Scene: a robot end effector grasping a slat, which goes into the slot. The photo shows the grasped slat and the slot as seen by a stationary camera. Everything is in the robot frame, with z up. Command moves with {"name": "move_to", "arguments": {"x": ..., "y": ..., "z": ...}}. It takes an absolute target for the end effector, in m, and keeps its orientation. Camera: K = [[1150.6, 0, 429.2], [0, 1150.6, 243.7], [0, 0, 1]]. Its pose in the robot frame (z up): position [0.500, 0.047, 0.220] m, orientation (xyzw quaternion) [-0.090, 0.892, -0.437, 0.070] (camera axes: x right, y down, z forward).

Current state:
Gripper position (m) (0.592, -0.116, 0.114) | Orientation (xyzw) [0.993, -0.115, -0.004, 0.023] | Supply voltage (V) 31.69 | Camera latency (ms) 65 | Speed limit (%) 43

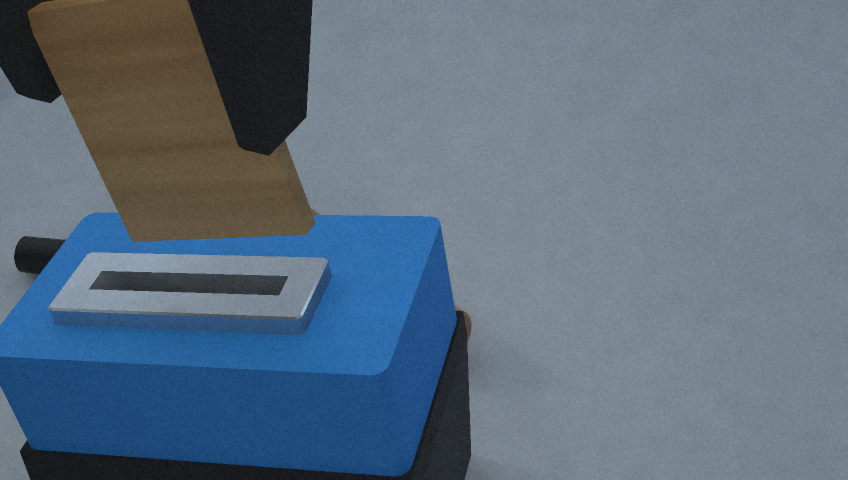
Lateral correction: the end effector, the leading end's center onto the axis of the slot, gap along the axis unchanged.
{"name": "move_to", "arguments": {"x": 0.603, "y": -0.117, "z": 0.113}}

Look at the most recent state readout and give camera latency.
65 ms
